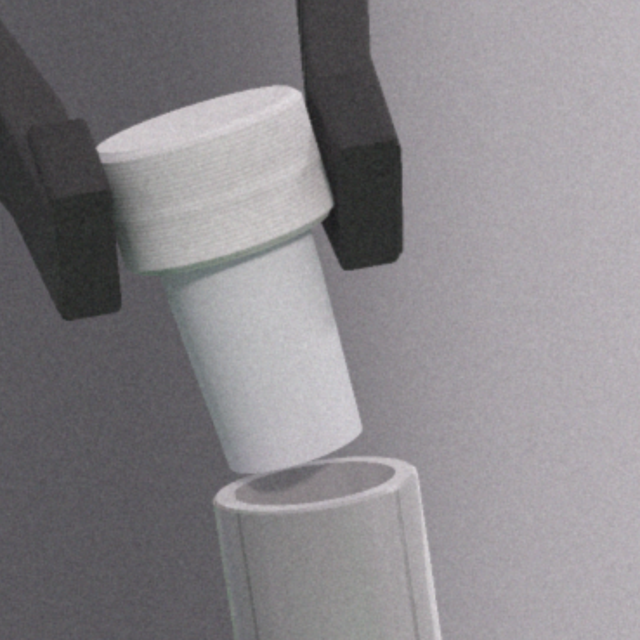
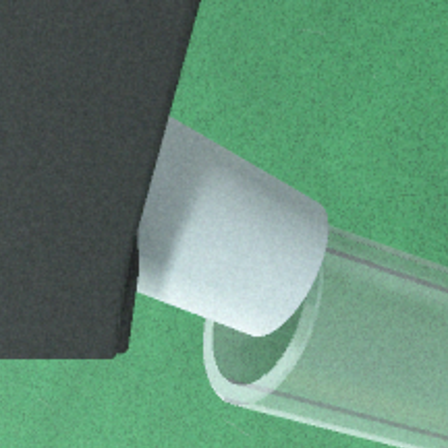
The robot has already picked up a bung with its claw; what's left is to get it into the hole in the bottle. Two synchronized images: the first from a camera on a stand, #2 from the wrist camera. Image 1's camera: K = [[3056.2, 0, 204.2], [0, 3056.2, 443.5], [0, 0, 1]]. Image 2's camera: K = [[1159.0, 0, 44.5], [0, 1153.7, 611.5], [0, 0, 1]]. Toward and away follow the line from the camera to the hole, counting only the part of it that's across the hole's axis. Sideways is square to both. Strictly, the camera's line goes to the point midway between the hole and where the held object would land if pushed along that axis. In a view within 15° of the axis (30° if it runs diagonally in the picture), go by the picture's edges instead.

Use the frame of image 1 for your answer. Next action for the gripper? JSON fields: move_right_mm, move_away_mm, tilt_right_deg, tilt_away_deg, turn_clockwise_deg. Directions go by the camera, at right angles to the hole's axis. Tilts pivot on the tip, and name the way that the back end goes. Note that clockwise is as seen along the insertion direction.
{"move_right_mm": 1.6, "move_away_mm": -9.0, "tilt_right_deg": 8, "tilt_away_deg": 2, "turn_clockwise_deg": 0}
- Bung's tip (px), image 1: (295, 447)
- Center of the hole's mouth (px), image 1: (314, 483)
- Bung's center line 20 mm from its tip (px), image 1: (250, 301)
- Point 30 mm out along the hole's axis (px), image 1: (279, 250)
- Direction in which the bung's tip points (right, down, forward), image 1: [0.30, 0.93, 0.24]
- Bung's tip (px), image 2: (282, 269)
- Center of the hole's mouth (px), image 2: (257, 309)
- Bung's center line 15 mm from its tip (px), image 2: (183, 222)
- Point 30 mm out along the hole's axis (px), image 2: (60, 249)
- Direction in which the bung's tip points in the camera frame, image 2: [0.88, 0.27, 0.39]
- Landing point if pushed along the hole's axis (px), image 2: (300, 275)
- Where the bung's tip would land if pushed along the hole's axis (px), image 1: (299, 469)
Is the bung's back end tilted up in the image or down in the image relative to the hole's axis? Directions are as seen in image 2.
Up
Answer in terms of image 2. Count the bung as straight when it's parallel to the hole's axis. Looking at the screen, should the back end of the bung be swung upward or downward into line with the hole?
downward
